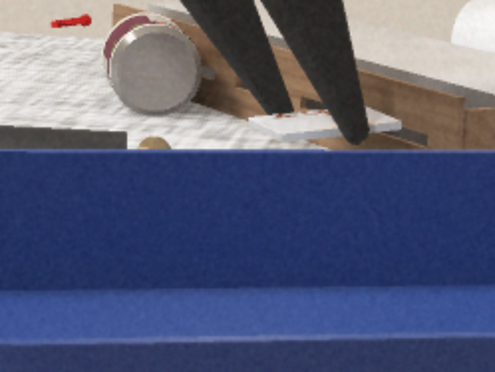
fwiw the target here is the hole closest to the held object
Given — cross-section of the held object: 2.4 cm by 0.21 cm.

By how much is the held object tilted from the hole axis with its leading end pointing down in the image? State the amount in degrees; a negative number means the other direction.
-4

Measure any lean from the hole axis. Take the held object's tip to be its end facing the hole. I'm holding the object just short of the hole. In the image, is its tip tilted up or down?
Up

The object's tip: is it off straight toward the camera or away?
Toward, by 9°.

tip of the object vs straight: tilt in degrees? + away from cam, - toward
-9°

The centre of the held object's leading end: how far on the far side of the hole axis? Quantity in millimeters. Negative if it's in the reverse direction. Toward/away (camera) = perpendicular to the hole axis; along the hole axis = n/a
-1

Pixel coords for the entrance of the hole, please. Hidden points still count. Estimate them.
(400, 133)

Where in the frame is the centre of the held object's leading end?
(382, 117)

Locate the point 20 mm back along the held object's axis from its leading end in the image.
(309, 125)

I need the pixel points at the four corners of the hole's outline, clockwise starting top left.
(374, 118), (428, 135), (427, 149), (373, 131)

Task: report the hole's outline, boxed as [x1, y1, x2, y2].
[373, 118, 428, 149]

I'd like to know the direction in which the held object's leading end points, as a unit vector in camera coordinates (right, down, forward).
[0.97, -0.09, 0.24]

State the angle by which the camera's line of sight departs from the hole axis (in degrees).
58

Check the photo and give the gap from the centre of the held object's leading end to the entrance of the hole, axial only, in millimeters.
6

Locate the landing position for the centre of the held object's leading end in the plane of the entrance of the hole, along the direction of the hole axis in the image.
(401, 116)

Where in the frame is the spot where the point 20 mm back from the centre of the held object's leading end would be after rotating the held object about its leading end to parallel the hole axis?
(314, 119)
